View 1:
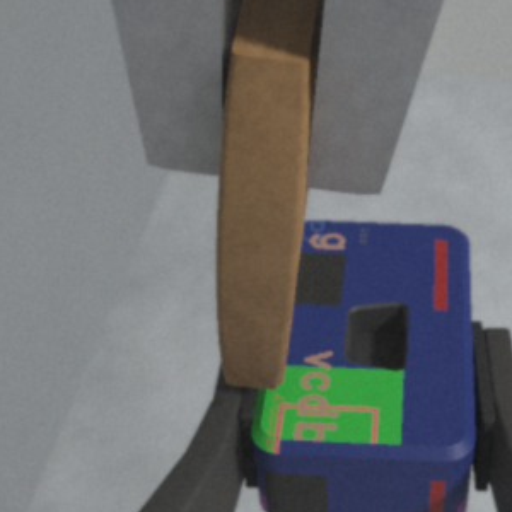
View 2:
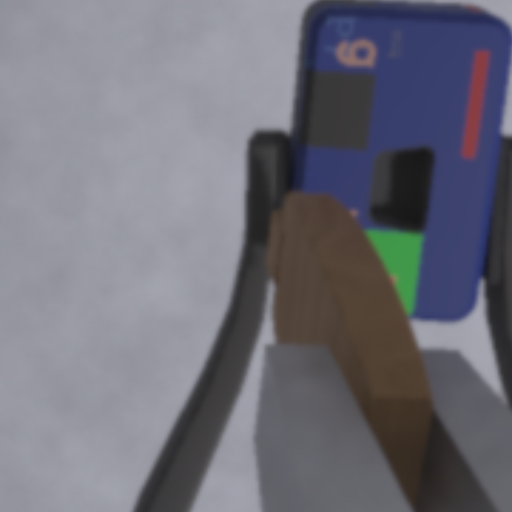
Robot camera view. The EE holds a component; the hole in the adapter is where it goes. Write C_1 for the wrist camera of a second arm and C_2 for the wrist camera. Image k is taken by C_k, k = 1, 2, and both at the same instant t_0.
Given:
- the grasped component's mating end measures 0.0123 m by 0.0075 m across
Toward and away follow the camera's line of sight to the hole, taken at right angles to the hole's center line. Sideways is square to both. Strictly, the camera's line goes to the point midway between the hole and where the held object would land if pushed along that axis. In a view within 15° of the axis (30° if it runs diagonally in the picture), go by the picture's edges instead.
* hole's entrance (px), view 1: (376, 334)
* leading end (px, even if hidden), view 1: (259, 345)
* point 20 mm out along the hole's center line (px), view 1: (377, 224)
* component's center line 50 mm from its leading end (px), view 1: (278, 54)
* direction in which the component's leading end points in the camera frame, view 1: [-0.12, 0.60, 0.79]
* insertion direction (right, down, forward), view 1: [0.00, 0.74, 0.68]
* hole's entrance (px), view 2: (400, 189)
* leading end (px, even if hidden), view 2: (294, 238)
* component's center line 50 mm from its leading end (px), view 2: (373, 432)
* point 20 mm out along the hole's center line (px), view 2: (422, 224)
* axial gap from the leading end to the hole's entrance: 5 mm
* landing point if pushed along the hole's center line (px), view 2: (291, 230)
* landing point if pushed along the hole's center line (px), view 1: (262, 369)

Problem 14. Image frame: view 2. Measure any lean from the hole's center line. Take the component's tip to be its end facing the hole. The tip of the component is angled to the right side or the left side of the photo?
It is angled to the left side.

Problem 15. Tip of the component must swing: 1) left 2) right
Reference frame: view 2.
2

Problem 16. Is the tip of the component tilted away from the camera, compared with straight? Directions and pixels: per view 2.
No

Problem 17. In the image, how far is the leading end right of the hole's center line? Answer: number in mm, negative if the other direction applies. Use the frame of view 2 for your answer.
-17

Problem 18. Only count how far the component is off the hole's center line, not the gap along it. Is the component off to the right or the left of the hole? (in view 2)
It's off to the left.

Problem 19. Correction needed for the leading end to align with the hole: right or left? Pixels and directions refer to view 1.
right
